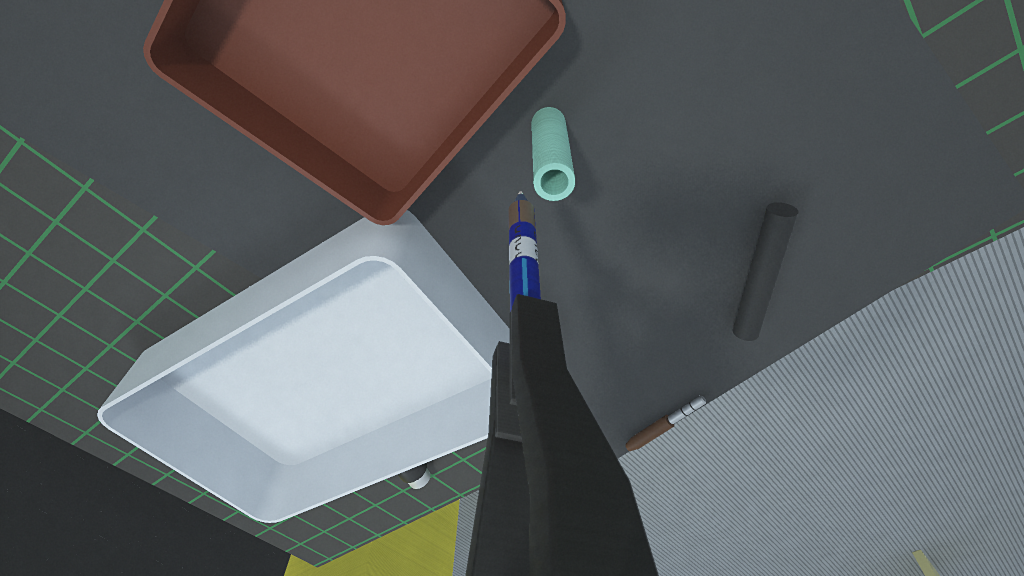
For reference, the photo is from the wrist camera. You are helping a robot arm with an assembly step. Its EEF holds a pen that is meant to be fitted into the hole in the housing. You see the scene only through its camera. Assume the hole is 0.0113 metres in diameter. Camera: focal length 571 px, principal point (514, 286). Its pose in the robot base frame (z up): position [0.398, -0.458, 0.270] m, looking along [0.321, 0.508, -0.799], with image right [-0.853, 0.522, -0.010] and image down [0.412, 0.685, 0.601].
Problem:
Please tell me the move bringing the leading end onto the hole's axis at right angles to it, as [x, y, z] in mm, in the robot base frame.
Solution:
[-13.4, 3.9, 0.0]
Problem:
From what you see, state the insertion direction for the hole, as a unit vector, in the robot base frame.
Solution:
[0.00, 0.00, -1.00]
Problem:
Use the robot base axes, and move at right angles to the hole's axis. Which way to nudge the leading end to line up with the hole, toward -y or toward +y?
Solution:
+y
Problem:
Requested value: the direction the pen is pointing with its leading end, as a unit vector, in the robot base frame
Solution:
[-0.03, -0.11, -0.99]
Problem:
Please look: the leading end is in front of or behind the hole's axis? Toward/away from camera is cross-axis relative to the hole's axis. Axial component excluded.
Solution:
behind
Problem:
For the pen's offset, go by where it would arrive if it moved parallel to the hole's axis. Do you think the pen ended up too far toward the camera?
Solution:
No
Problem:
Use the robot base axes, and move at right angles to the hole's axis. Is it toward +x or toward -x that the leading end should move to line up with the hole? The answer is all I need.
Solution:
-x
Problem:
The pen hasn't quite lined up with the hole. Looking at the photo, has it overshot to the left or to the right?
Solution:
It has overshot to the left.
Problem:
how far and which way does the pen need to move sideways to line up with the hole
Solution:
13.7 mm right
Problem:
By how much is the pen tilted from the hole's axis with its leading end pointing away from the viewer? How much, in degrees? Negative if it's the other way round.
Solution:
-6
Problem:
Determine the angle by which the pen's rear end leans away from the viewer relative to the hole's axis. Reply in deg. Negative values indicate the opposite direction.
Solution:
6
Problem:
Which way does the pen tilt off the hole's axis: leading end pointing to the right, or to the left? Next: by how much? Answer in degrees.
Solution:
1° left
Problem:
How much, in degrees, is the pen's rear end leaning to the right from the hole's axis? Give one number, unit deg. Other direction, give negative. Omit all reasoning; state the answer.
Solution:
1
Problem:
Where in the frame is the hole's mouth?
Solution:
(554, 182)
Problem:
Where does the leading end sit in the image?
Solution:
(520, 192)
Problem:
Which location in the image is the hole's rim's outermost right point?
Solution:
(568, 181)
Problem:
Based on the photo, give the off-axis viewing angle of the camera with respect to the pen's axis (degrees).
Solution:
34
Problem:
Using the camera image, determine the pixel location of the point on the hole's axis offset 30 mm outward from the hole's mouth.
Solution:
(558, 220)
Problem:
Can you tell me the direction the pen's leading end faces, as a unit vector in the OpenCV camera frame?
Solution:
[-0.02, -0.68, 0.73]
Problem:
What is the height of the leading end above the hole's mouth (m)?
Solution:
0.0016
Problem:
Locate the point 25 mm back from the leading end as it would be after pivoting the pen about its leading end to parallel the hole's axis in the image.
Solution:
(520, 224)
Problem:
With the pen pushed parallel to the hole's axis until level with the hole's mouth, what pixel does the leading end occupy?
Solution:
(520, 190)
